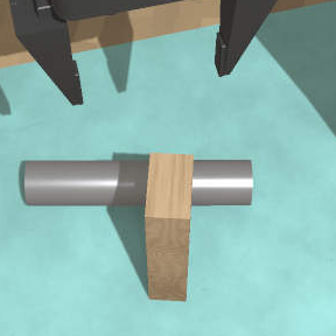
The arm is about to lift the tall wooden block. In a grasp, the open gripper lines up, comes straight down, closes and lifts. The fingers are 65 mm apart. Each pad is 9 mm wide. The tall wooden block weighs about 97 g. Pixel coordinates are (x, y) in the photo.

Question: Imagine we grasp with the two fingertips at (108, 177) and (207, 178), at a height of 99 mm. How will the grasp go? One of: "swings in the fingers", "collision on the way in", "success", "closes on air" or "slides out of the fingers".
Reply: success
